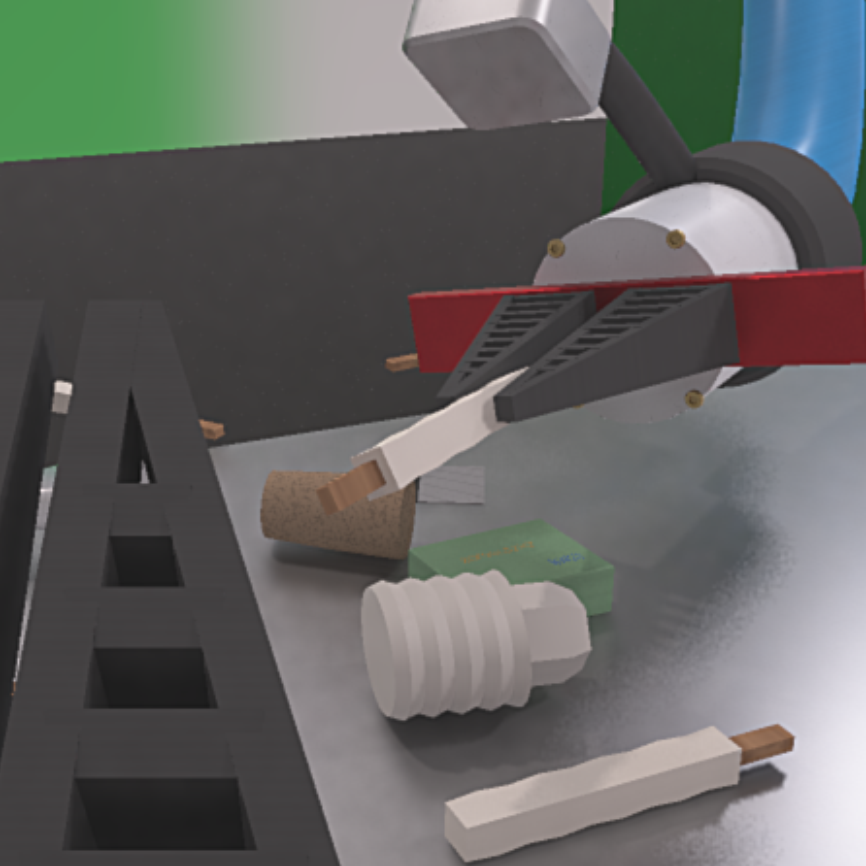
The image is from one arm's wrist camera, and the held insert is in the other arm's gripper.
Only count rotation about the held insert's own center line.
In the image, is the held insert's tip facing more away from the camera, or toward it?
toward
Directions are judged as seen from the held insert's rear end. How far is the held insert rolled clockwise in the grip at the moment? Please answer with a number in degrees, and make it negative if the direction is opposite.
19
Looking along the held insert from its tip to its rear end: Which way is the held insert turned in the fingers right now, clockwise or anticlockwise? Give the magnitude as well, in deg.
anticlockwise, 19°
